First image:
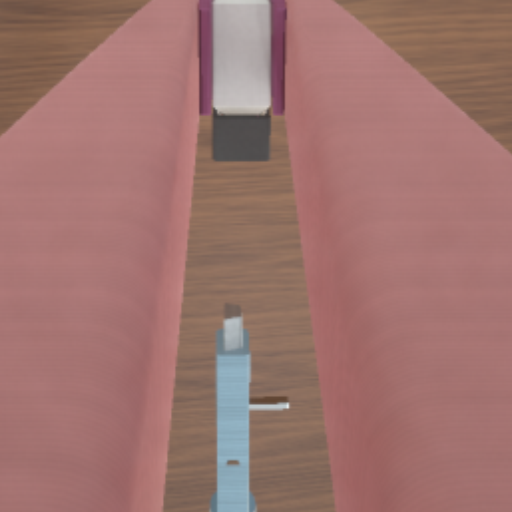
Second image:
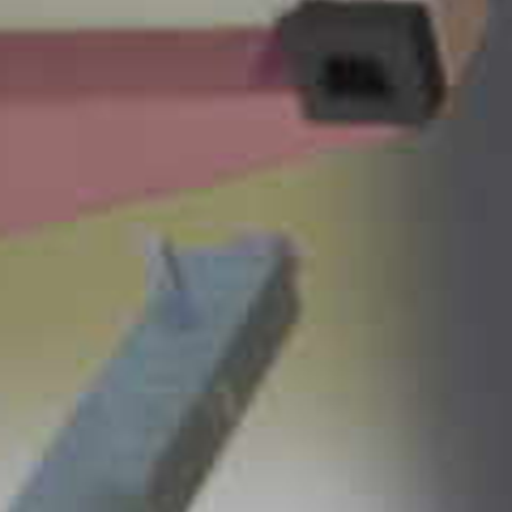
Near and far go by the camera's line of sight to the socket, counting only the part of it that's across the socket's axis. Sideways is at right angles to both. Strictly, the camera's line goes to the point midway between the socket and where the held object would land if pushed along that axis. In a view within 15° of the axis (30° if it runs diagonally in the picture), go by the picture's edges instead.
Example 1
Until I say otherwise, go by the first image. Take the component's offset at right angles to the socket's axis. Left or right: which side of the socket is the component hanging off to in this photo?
left
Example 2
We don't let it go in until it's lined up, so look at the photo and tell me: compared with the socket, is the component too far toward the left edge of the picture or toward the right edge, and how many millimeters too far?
Toward the left edge, 1.3 mm
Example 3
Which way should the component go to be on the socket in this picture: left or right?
right
